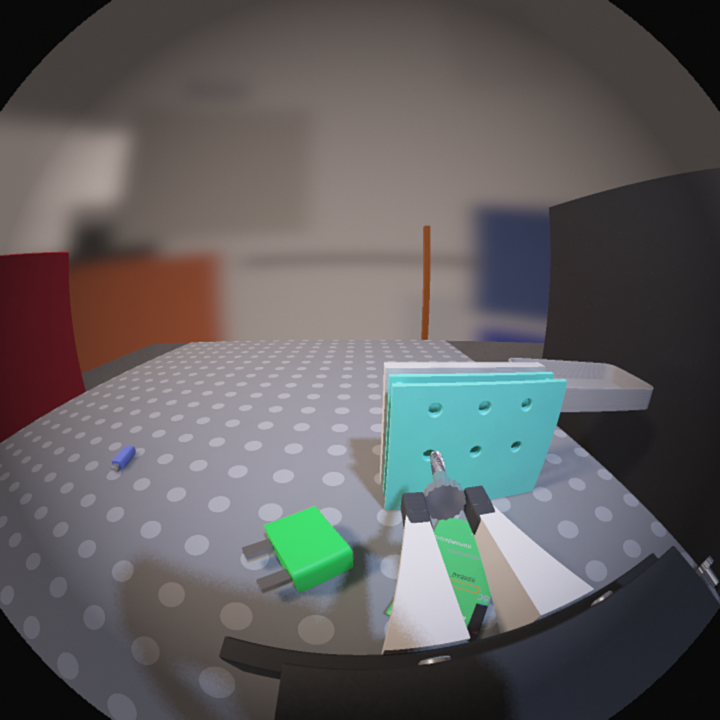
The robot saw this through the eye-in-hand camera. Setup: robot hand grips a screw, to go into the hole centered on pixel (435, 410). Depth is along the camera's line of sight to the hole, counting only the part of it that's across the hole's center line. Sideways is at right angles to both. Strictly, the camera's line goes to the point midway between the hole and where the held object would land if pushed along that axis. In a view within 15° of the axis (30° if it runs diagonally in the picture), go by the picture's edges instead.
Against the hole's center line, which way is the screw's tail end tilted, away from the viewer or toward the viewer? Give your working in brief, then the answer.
If it were straight, the screw would be seen about 40° from end-on
It's seen about 23° from end-on
Its tail end leans 40 - 23 = 17° toward the viewer, so its tip points away from the viewer
So: toward
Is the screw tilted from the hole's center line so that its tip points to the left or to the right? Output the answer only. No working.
right
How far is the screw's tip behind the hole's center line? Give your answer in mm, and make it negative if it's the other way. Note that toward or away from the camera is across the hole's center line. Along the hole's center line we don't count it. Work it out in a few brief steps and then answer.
Tip at (436, 456), hole at (435, 410)
Gap along the axis ≈ 19.8 mm
Pushed straight in, it lands at (427, 435)
Its miss has a component of 18.6 px away from the viewer
Scale that way ≈ 1.58 px/mm
Offset = 18.6 / 1.58 = 11.8 mm
So: +11.8
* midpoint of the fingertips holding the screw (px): (442, 497)
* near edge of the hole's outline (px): (432, 405)
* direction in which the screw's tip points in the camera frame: [0.19, -0.03, 0.98]
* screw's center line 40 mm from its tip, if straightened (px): (460, 518)
